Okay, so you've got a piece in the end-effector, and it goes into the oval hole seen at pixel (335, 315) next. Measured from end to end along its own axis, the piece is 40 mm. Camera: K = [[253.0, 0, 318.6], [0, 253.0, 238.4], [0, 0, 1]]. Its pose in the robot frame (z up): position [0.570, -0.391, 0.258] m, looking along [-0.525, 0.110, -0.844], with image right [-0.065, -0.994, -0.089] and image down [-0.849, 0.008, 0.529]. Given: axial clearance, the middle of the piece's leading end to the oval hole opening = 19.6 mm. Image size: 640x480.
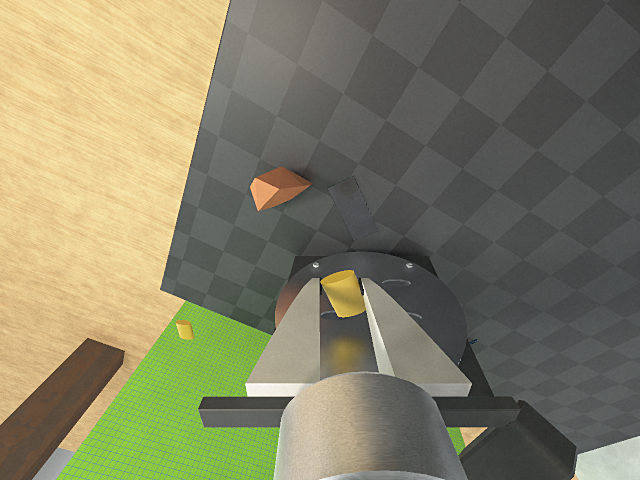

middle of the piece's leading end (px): (352, 310)
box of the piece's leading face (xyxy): [337, 304, 368, 317]
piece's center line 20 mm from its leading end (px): (345, 294)
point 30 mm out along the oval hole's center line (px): (334, 291)
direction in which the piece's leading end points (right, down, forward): [0.36, 0.78, 0.51]
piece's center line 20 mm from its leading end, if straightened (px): (352, 293)
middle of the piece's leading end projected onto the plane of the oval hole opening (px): (352, 326)
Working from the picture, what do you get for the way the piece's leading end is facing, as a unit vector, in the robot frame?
[-0.95, -0.30, -0.05]
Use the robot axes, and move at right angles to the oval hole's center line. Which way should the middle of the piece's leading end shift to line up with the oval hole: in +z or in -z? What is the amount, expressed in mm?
11.8 mm -z
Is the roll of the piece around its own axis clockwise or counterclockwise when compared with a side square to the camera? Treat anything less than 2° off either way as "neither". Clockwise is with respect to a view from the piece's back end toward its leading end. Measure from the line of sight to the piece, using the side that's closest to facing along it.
clockwise
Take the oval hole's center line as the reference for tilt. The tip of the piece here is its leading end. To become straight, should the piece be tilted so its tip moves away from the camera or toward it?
It should be tilted so its tip moves toward the camera.
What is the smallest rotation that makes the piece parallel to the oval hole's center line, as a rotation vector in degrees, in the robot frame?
[0, 3, -17]
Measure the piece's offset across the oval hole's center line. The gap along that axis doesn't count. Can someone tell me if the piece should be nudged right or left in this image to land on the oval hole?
It should be nudged left.
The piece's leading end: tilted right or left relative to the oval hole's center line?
right
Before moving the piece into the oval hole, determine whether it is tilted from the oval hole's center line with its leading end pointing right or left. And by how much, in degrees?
17° right
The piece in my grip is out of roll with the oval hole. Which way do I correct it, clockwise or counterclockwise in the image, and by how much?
Clockwise, by 6°.
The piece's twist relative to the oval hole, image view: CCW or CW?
CCW
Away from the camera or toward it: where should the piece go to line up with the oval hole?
Away from it
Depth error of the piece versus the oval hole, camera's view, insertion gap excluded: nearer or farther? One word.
nearer
